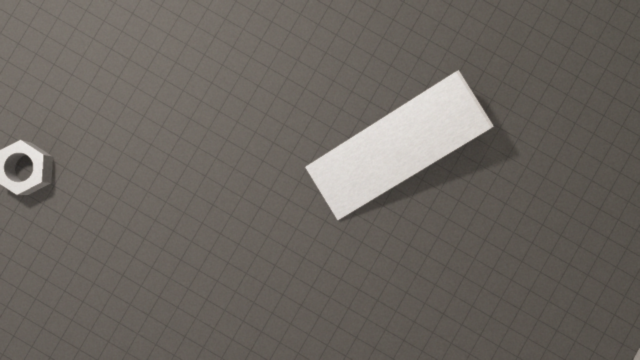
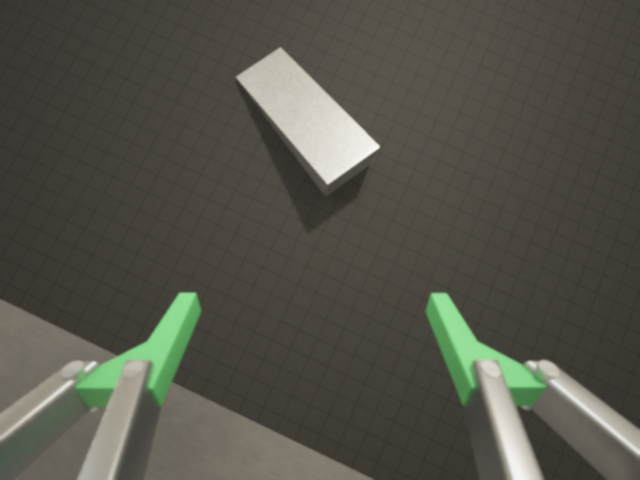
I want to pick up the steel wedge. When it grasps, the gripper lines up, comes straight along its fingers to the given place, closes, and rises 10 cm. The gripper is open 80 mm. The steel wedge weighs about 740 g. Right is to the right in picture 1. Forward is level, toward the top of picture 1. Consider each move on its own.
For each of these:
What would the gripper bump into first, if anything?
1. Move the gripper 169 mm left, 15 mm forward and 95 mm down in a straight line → Nothing
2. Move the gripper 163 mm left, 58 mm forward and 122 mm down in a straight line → The steel wedge
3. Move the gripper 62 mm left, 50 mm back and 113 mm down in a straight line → Nothing
